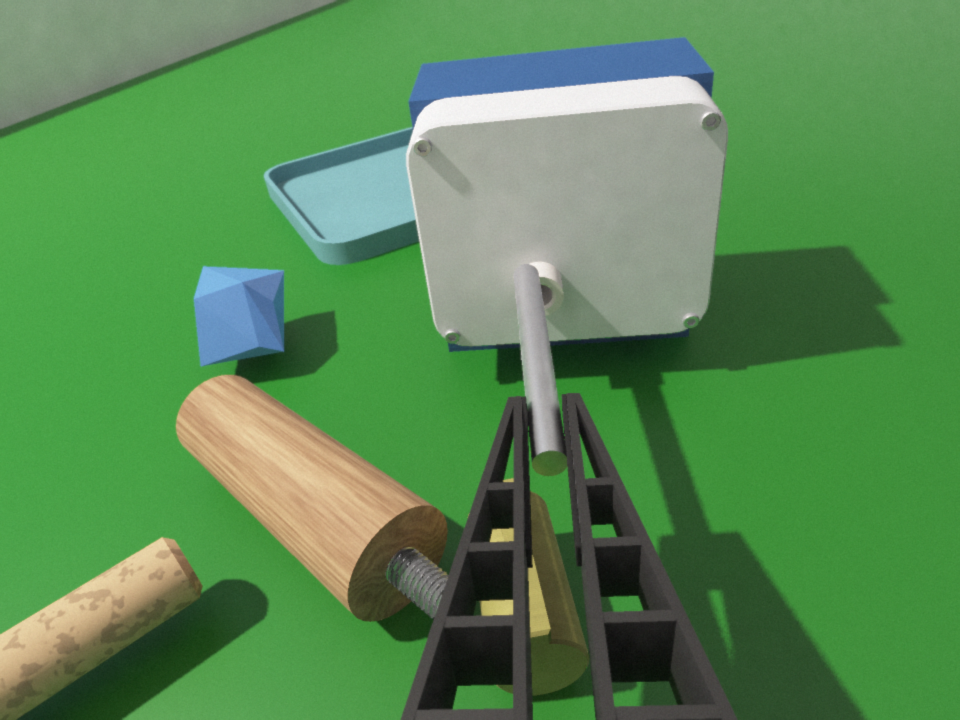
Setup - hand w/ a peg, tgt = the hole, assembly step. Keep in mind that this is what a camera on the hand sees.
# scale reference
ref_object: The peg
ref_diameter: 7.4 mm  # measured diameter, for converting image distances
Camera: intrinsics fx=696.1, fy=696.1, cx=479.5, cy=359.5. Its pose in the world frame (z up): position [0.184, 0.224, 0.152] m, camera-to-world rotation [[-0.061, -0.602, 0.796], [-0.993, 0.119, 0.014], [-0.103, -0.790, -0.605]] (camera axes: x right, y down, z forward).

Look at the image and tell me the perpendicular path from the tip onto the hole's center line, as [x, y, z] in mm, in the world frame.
[-0.3, -3.6, -8.0]
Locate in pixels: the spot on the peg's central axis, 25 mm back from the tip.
(532, 323)
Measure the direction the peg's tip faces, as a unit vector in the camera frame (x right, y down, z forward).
[-0.01, -0.60, 0.80]
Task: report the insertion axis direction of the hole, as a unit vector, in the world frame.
[1.00, -0.09, 0.00]
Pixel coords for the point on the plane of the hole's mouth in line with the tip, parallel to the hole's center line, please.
(526, 274)
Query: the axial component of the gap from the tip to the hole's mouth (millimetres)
0
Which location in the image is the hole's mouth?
(540, 297)
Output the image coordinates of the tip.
(526, 275)
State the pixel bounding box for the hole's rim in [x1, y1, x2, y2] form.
[527, 286, 552, 307]
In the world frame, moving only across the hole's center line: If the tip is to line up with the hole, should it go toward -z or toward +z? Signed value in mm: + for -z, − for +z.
+8
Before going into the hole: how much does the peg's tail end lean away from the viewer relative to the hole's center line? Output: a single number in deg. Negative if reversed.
0
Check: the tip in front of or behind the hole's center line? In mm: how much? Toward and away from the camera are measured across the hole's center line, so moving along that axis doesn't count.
8 mm in front
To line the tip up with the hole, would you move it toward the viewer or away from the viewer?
Away
